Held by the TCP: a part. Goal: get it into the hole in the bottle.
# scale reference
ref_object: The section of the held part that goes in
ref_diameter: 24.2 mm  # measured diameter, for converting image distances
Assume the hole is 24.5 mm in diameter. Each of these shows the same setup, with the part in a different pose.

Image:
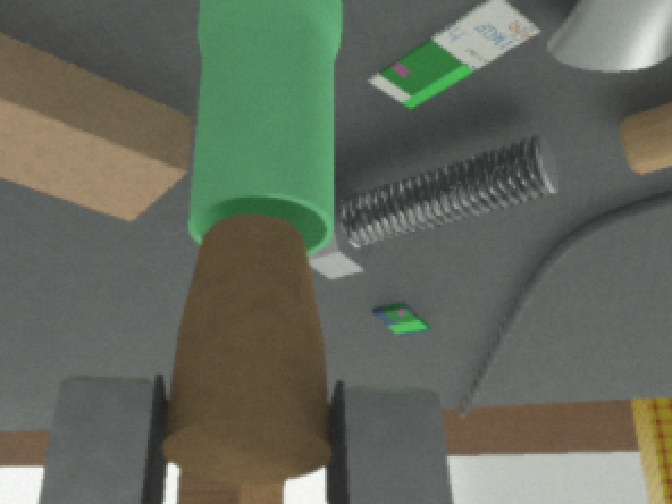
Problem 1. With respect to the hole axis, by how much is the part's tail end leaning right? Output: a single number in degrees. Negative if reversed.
1
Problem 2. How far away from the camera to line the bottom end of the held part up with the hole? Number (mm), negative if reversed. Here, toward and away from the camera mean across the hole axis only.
2.8
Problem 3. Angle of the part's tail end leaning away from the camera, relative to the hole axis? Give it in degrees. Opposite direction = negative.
-11

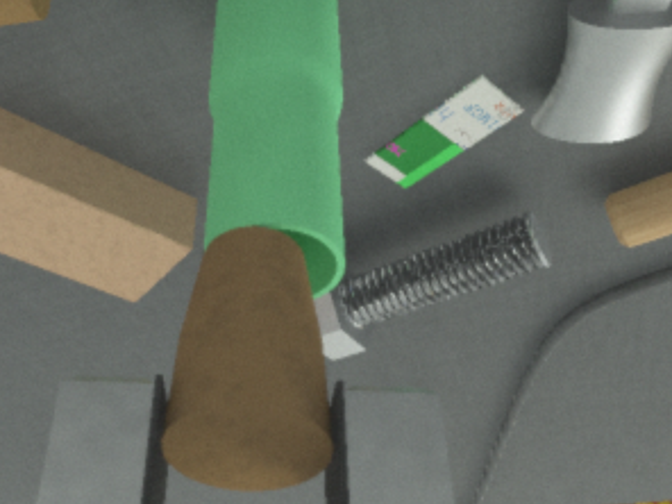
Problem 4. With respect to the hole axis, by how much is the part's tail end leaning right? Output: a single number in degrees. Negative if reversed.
0
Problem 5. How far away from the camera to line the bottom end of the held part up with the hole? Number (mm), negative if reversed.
4.6
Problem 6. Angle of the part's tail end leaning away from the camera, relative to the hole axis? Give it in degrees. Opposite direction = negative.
-8

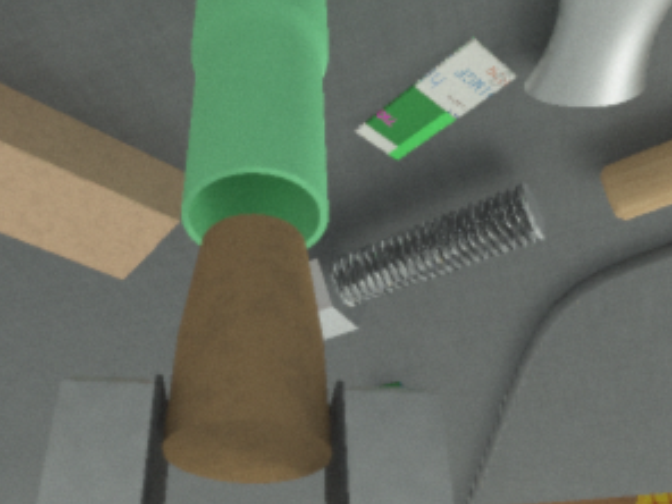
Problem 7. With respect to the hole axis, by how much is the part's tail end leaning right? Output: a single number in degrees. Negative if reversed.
0
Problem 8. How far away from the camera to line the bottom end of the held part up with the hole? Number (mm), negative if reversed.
0.0
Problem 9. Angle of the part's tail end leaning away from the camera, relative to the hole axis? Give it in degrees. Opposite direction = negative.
0

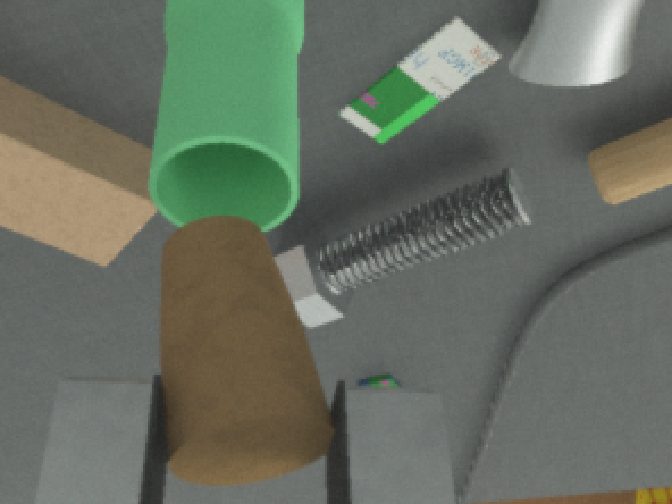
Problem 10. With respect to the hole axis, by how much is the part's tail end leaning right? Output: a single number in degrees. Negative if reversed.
12
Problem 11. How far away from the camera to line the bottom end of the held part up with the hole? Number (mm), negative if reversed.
-5.5
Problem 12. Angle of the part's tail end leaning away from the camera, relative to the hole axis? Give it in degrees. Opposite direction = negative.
-1

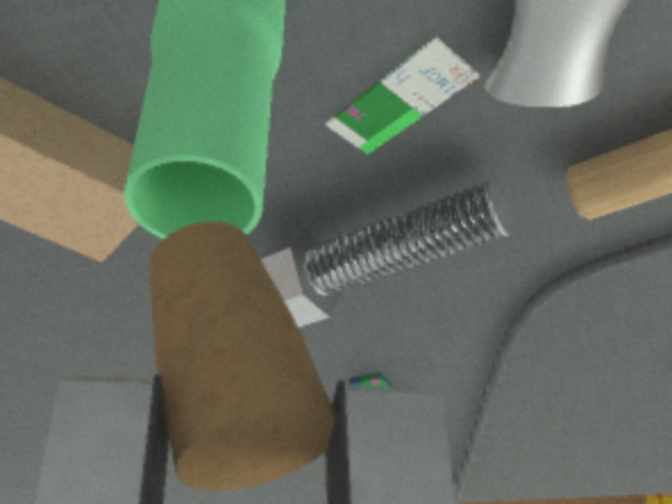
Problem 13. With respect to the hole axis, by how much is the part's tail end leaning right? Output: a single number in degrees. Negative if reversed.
19
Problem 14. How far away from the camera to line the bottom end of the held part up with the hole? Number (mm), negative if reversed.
3.2
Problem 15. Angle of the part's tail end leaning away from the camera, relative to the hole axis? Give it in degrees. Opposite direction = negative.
-7

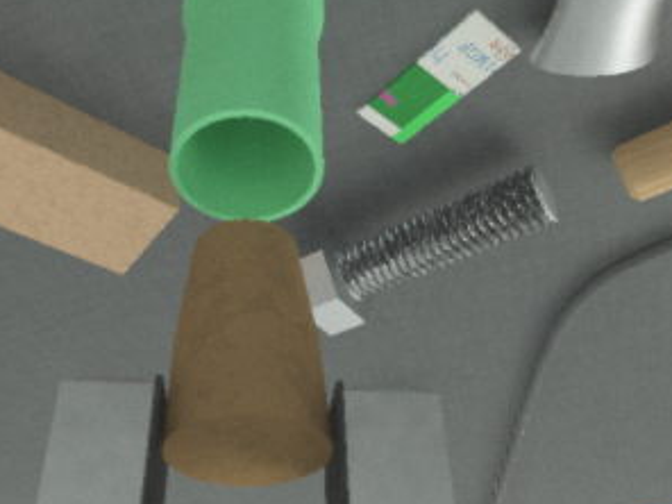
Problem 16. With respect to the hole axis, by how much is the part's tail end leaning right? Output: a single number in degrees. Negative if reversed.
2
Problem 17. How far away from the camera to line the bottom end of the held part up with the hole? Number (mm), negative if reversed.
-11.9
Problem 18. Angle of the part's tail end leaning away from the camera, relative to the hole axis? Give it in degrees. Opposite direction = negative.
-1

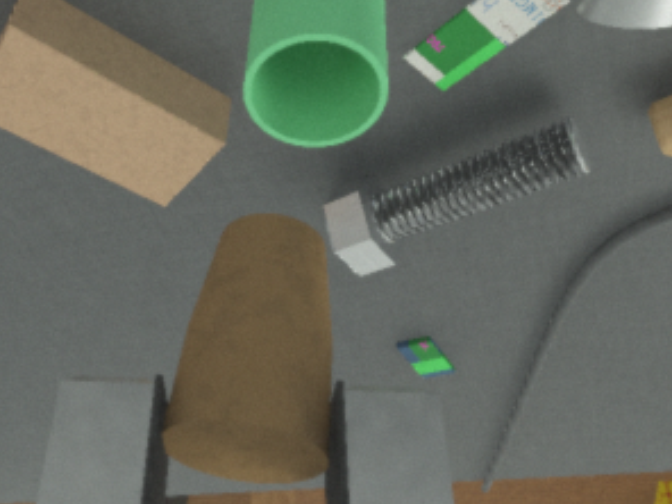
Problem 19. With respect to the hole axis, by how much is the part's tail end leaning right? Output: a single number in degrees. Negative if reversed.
-3
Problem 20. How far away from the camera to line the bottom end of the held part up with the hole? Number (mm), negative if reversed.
-9.7
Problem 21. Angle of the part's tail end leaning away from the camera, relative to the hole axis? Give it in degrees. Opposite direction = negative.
1

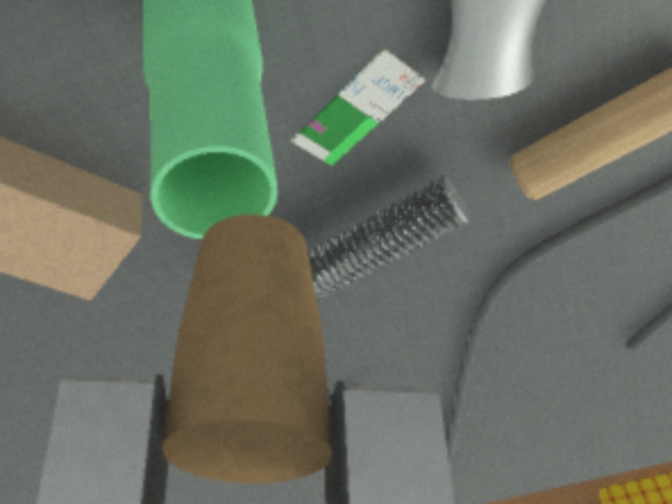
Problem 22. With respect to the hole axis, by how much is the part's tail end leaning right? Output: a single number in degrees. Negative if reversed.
-7
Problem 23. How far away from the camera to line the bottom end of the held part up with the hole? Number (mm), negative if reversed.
10.9
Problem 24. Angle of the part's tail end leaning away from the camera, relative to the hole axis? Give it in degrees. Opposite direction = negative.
4
